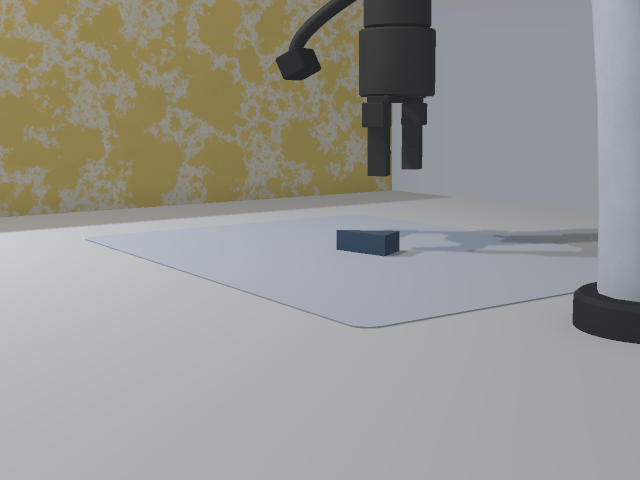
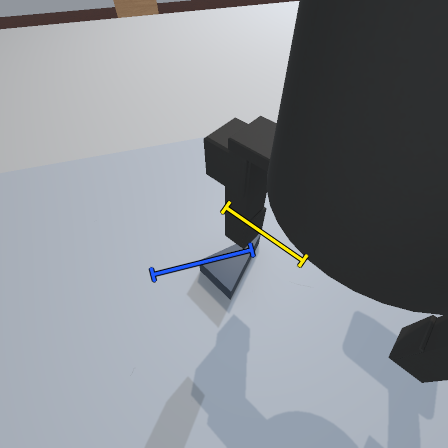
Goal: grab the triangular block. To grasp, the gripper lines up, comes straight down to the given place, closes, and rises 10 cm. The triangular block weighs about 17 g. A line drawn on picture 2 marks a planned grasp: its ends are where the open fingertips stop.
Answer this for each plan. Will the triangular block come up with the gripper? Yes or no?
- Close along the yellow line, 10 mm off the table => Yes
